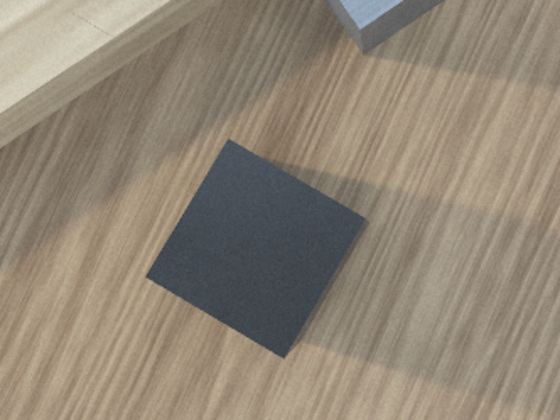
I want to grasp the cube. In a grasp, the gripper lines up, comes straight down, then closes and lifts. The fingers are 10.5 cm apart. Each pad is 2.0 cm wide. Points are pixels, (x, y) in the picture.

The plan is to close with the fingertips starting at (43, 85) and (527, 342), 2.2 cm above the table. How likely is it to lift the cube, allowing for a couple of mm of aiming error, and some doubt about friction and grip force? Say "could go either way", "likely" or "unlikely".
likely
